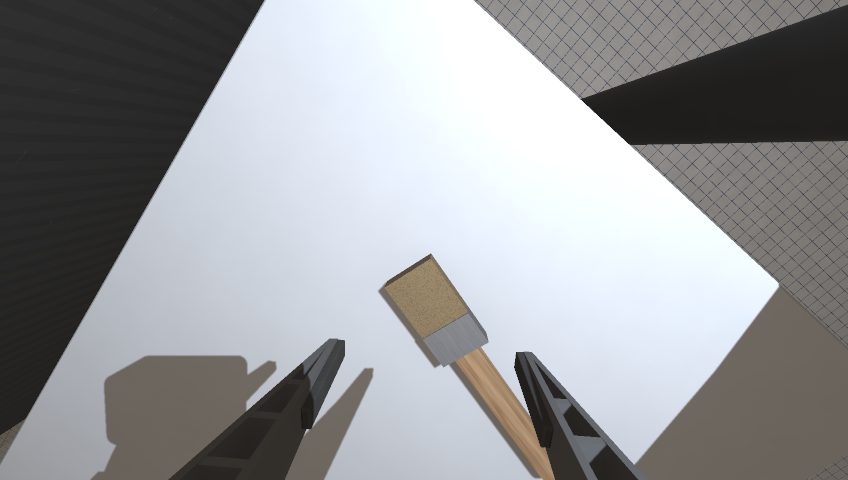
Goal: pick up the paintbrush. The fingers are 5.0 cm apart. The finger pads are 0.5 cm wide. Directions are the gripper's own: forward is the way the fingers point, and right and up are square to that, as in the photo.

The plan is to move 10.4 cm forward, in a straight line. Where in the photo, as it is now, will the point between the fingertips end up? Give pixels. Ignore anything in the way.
(435, 250)

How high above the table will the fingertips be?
2.7 cm

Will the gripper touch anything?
No.

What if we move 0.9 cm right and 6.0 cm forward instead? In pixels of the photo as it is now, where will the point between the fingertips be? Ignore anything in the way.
(452, 279)

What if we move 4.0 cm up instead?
(437, 220)

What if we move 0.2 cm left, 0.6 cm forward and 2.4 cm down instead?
(419, 407)

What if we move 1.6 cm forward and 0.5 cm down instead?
(429, 339)

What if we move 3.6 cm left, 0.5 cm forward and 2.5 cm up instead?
(313, 259)

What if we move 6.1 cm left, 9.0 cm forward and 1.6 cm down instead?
(325, 279)
